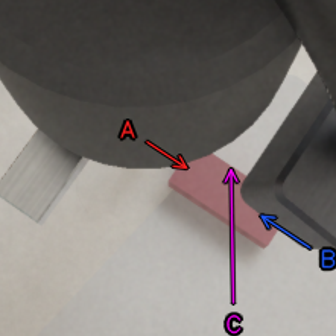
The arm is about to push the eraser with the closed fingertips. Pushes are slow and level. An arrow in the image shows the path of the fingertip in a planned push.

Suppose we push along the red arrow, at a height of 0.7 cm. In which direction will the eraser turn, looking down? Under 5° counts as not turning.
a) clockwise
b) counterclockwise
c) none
c
